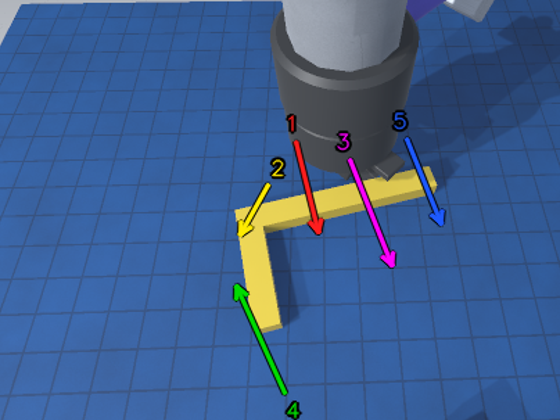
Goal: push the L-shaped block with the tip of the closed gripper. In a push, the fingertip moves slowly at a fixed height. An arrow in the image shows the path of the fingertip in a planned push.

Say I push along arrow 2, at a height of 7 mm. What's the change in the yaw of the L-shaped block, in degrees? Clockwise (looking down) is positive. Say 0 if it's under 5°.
-18
